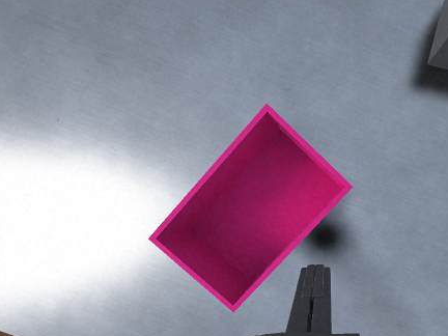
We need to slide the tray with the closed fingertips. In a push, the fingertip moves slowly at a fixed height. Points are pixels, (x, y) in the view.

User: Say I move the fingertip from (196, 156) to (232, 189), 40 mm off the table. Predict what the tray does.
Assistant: It slides along with almost no turn.
